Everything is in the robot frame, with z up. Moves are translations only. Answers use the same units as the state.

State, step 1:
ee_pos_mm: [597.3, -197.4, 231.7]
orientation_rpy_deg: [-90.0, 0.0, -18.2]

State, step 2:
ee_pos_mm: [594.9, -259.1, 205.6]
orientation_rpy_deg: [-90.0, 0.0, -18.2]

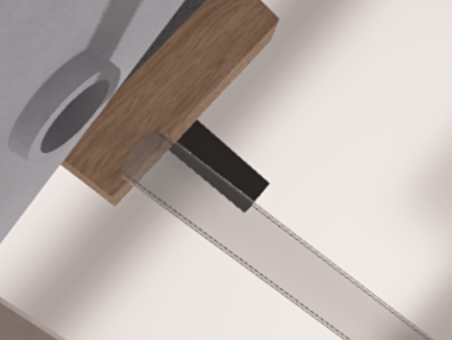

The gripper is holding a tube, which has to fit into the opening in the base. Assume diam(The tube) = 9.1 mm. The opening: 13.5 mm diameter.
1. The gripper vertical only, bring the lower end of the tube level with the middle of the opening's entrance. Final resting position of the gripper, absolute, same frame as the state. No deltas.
[594.9, -259.1, 197.2]
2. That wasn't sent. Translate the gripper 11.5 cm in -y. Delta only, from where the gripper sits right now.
[0.0, -115.0, 0.0]
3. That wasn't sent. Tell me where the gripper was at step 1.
[597.3, -197.4, 231.7]
